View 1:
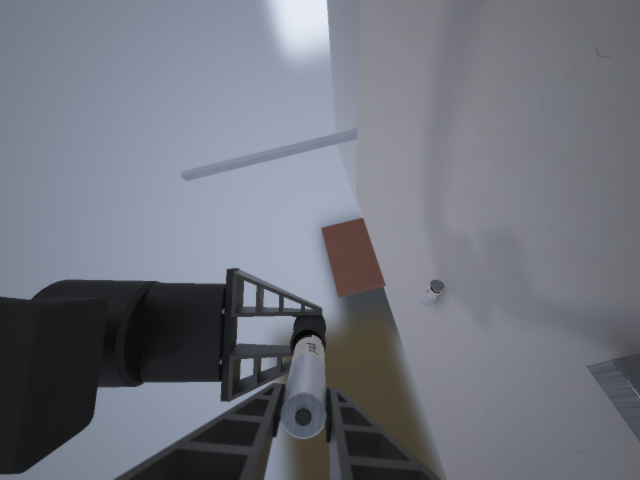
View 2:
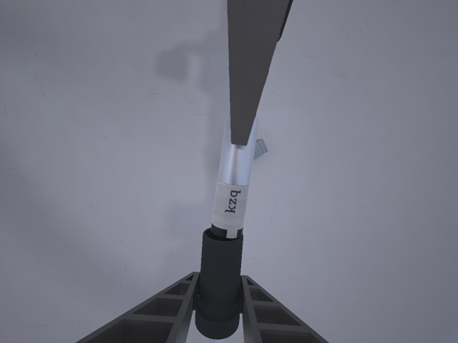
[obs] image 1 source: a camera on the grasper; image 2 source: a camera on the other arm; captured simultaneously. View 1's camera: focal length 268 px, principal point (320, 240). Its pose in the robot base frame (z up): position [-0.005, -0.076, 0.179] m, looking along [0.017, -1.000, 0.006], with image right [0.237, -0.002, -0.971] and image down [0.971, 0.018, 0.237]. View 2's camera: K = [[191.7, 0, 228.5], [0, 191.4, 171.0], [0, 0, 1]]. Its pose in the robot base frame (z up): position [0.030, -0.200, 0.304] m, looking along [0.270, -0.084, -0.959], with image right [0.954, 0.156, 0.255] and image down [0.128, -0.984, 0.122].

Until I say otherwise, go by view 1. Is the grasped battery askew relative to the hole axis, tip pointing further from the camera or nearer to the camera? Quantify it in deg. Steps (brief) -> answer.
Tip at (309, 348)
50 mm back along its center line: (305, 394)
If it were straight, that would be at (306, 386)
The difference has a component of 7.6 px further from the camera
At about 2.32 px/mm, that's 7.6 / 2.32 = 3.3 mm
Its rear end leans asin(3.3 / 50) = 4° that way, so its tip points nearer to the camera
Answer: Nearer, 4 degrees

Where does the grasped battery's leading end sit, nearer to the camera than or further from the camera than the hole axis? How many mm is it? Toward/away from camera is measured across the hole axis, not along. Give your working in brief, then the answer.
View 1: tip at (309, 348), hole at (307, 345)
View 2: tip at (226, 231), hole at (223, 233)
Let g be the gap along the axis, d the offset away from view 1's camera, and s the offset to the right in view 1
s ≈ 1.3 mm
In view 1 it looks 1.8 mm out along the axis: 0.3 g + 0.95 d - 0.01 s = 1.8
In view 2 it looks 1.1 mm out along the axis: 0.93 g - 0.03 d + 0.38 s = 1.1
Solving: g = 0.7 mm, d = 1.7 mm
Answer: Further, 1.7 mm

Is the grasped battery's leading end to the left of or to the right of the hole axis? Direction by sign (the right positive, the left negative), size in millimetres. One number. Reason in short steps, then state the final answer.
Tip at (309, 348), hole at (307, 345)
Gap along the axis ≈ 0.7 mm
Pushed straight in, it lands at (309, 348)
Its miss has a component of 2.1 px to the right
Scale that way ≈ 1.57 px/mm
Offset = 2.1 / 1.57 = 1.3 mm
Answer: 1.3

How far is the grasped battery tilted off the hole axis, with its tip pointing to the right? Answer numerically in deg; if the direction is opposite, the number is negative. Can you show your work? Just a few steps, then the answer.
Tip at (309, 348)
50 mm back along its center line: (305, 394)
If it were straight, that would be at (306, 386)
The difference has a component of 0.4 px to the left
At about 2.24 px/mm, that's 0.4 / 2.24 = 0.2 mm
Its rear end leans asin(0.2 / 50) = 0° that way
Answer: 0
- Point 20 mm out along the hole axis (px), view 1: (306, 357)
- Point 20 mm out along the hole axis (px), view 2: (225, 198)
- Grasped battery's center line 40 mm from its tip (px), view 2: (236, 162)
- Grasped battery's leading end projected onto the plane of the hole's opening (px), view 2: (226, 232)
